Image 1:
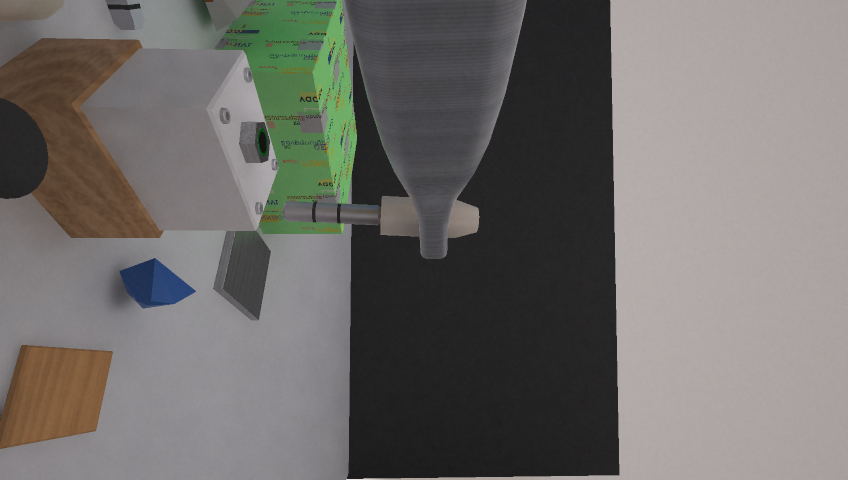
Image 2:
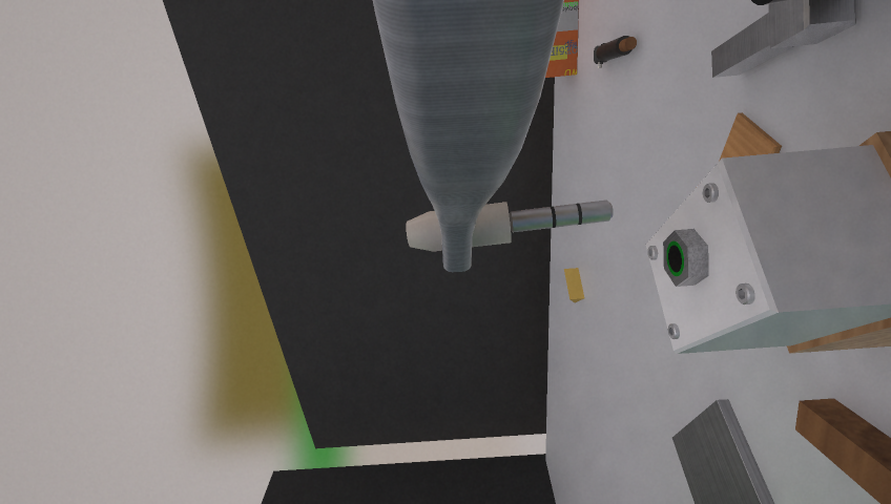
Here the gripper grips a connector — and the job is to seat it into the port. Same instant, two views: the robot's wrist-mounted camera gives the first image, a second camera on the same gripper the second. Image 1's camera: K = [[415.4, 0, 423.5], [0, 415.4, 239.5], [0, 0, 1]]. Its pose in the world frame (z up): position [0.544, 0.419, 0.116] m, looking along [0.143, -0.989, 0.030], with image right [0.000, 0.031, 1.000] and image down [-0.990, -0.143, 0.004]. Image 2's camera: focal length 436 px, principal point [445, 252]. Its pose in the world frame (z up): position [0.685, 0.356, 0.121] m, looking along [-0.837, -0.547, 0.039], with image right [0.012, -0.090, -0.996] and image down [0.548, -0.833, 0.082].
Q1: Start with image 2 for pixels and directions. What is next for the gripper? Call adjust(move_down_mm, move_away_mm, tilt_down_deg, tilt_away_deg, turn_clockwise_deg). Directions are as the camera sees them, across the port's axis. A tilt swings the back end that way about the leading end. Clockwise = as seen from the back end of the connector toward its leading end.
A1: adjust(14.6, -18.2, -2, -3, 0)
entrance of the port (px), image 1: [262, 142]
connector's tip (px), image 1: [284, 210]
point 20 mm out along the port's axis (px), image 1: [324, 143]
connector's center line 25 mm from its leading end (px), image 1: [365, 214]
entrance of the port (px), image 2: [675, 258]
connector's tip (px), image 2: [610, 210]
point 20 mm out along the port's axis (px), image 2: [595, 265]
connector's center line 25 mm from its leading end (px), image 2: [525, 220]
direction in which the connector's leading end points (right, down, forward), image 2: [0.99, -0.11, -0.10]
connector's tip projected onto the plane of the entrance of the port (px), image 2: [641, 207]
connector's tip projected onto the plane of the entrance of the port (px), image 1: [255, 210]
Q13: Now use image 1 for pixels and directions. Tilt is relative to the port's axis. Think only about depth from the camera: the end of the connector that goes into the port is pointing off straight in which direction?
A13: Toward the camera
